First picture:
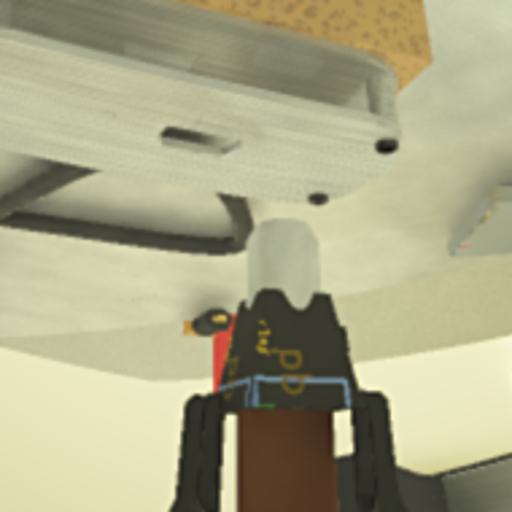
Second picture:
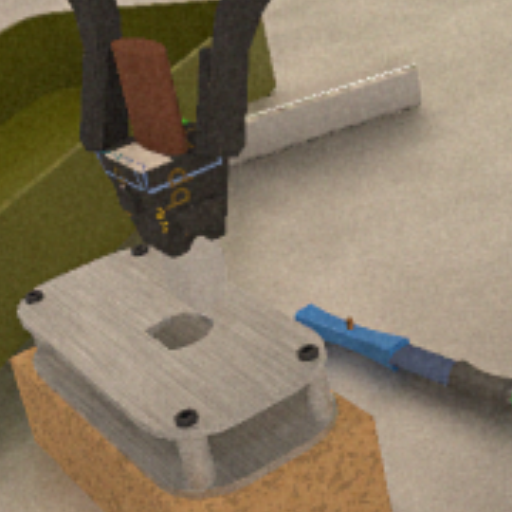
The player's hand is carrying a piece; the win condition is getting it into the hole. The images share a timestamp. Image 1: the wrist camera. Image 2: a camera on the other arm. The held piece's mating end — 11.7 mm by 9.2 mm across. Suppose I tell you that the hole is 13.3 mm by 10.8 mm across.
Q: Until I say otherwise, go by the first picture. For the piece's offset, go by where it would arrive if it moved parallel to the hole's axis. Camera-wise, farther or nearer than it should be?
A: Farther
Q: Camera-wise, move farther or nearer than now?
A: Nearer
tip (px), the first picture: (282, 227)
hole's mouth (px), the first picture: (199, 141)
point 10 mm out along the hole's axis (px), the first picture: (197, 198)
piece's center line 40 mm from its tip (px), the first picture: (287, 475)
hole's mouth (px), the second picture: (177, 330)
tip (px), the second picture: (199, 298)
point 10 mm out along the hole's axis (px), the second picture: (166, 284)
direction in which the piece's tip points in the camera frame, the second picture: [0.15, 0.92, 0.35]
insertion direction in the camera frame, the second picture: [0.15, 0.92, 0.35]
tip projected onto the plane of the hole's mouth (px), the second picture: (213, 358)
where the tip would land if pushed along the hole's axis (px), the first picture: (281, 158)
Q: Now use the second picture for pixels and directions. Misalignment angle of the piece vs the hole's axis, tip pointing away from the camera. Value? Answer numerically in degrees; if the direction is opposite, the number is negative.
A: 0
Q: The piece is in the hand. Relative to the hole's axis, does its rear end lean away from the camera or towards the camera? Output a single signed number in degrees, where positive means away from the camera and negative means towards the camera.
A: 0
